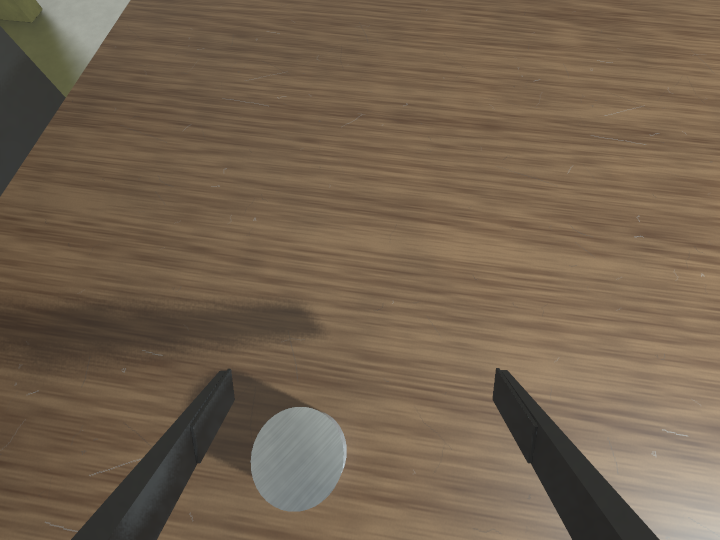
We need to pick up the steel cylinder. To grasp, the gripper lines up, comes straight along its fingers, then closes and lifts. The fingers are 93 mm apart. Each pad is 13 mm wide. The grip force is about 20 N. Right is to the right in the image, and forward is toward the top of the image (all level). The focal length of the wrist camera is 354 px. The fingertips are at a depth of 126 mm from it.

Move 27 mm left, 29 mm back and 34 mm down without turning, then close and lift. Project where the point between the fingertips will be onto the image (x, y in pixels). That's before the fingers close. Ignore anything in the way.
(299, 464)

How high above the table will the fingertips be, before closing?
18 mm

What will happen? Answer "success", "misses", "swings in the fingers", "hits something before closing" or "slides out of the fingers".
success

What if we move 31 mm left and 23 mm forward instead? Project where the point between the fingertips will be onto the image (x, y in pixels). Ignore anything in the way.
(283, 322)

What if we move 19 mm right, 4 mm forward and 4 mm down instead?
(413, 374)

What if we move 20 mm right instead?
(419, 383)

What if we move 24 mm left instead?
(295, 384)

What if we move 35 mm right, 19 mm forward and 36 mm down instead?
(437, 349)

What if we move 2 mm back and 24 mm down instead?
(362, 395)

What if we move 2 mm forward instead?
(363, 379)
